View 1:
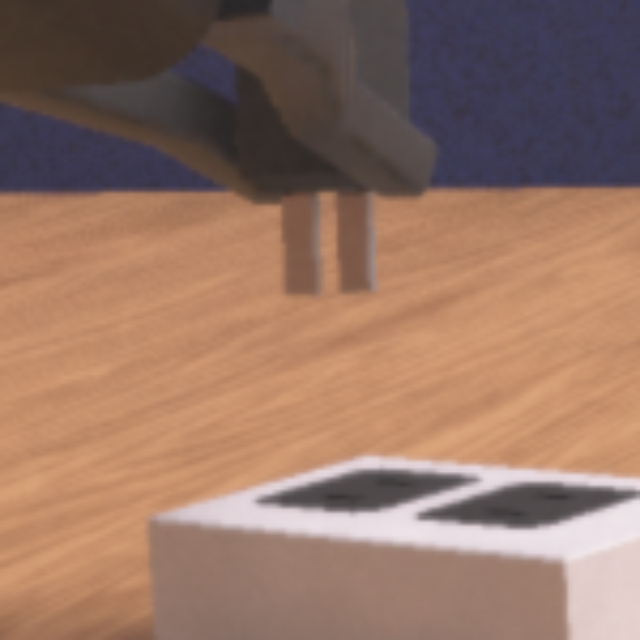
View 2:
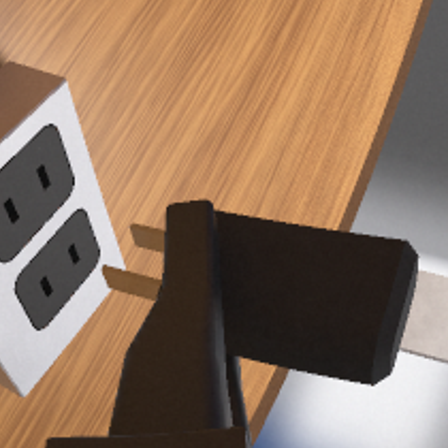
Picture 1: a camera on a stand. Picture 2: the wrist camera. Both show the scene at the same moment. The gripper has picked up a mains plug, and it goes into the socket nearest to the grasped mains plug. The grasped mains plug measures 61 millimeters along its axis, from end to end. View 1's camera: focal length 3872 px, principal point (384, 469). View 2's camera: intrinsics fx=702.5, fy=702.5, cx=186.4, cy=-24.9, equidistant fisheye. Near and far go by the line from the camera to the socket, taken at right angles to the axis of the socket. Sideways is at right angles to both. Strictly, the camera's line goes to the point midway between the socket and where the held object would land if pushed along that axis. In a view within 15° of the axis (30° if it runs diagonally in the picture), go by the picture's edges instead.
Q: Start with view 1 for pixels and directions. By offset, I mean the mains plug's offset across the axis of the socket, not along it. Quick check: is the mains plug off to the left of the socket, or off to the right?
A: It's off to the left.
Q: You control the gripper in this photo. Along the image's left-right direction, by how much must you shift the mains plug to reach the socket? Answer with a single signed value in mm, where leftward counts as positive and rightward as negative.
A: -3.8 mm
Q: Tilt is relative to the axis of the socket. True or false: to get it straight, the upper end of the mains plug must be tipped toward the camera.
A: True
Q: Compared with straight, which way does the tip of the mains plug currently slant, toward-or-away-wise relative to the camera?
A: Toward the camera
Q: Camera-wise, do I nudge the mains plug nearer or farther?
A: farther
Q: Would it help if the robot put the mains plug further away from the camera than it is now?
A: Yes
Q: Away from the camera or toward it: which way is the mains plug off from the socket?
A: toward
